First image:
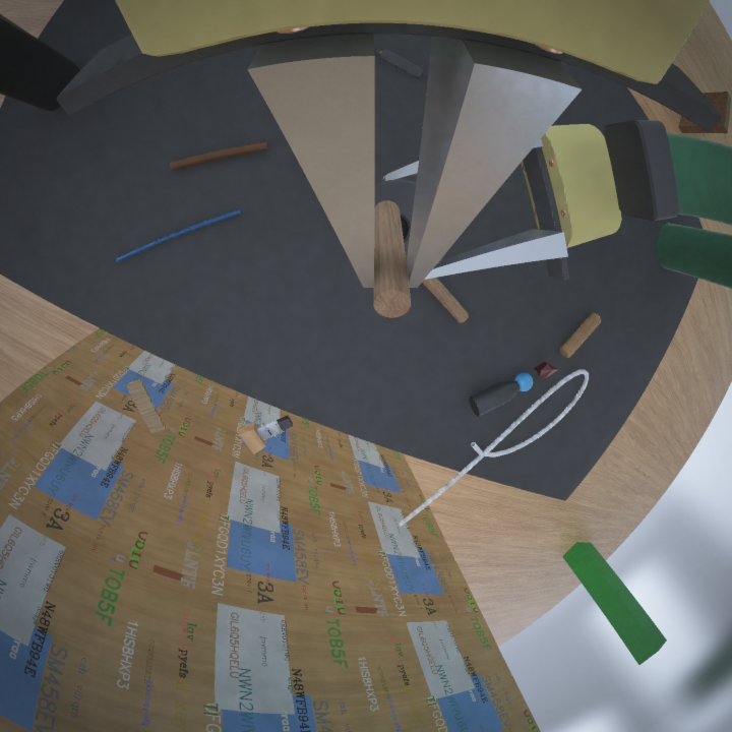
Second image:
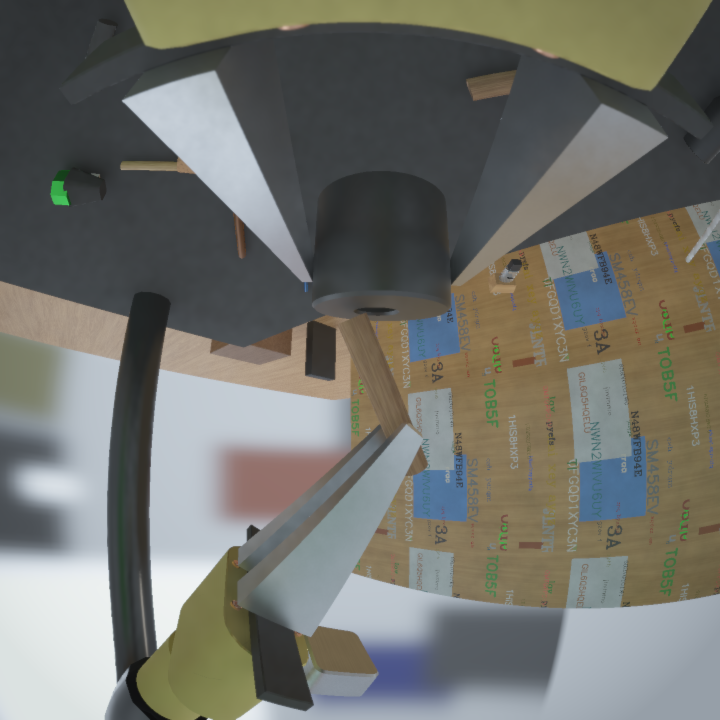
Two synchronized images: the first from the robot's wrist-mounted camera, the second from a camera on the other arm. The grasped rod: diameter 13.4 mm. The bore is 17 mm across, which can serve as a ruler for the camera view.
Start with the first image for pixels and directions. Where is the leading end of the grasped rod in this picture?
(386, 211)
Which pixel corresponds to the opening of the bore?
(393, 229)
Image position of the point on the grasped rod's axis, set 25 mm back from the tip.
(388, 234)
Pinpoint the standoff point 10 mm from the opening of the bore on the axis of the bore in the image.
(394, 230)
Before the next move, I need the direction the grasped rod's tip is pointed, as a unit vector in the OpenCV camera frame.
[0.02, -0.79, 0.61]
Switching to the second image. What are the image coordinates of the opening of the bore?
(376, 311)
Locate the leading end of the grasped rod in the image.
(351, 318)
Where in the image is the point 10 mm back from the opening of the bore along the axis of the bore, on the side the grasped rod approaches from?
(376, 335)
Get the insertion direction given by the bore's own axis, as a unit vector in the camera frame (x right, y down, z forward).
[0.02, -1.00, 0.04]
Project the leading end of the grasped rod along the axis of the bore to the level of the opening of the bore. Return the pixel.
(351, 311)
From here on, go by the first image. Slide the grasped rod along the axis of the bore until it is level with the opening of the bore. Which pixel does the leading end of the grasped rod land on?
(386, 211)
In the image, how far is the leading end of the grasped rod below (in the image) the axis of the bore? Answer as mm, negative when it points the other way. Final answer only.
-9.7
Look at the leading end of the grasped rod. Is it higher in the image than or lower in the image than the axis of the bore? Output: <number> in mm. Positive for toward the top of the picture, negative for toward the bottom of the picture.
9.7
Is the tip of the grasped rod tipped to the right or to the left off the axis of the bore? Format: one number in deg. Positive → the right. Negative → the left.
0
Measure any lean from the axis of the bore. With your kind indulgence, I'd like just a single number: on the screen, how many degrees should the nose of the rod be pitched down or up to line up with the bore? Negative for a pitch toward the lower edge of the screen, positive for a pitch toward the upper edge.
-26°
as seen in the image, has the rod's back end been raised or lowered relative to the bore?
it's been lowered.
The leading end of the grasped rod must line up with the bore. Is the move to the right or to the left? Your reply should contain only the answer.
right
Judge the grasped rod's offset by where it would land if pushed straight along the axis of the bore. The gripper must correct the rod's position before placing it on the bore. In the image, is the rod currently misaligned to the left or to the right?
To the left
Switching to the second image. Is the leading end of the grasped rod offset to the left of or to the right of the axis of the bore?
left
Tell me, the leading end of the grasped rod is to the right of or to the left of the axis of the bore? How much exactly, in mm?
10.4 mm left
